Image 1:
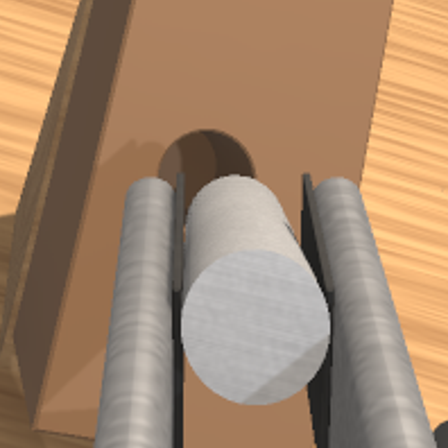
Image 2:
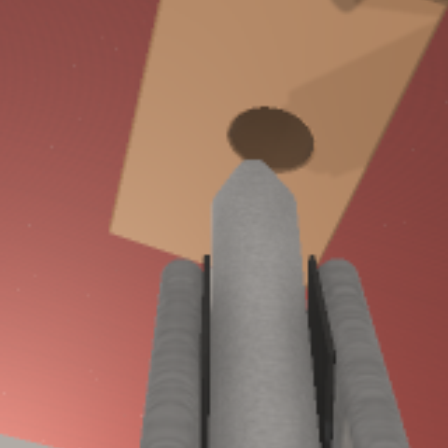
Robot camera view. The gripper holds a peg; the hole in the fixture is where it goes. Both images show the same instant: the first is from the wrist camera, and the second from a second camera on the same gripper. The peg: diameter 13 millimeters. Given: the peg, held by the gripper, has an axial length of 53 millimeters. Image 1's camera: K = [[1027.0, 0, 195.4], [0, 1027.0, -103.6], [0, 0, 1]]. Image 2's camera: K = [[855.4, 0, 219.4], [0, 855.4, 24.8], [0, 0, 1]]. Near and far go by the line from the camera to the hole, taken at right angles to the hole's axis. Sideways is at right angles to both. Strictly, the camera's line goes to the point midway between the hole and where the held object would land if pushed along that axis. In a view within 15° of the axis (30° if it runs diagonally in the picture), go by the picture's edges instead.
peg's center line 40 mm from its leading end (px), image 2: (262, 407)
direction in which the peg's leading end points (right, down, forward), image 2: [0.00, -0.58, 0.82]
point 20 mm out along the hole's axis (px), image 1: (242, 199)
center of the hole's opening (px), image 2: (271, 140)
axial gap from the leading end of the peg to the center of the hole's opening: 10.7 mm
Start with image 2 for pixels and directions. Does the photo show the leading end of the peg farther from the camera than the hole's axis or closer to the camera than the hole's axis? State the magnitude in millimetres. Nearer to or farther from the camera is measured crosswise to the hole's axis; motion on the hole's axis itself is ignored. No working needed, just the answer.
closer, 3.1 mm
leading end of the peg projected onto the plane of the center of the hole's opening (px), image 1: (214, 205)
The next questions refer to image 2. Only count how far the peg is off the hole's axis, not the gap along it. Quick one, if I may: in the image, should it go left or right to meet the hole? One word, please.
right
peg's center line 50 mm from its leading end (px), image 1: (253, 317)
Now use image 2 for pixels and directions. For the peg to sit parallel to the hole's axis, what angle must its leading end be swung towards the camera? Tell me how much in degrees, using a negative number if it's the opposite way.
3.7
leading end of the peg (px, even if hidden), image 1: (233, 215)
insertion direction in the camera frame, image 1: [-0.22, 0.15, 0.96]
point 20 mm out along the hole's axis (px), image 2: (248, 231)
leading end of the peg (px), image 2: (252, 171)
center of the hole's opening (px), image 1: (206, 182)
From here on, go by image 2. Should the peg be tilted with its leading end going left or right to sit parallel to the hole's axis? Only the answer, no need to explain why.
right
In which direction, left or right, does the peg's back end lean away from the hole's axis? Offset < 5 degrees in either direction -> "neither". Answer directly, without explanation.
right
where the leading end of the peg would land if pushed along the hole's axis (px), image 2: (264, 125)
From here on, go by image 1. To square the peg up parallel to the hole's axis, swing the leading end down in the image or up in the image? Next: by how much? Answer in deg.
down, 7.5 degrees
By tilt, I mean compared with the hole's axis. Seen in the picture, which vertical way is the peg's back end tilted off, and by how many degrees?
Down, 7.5°
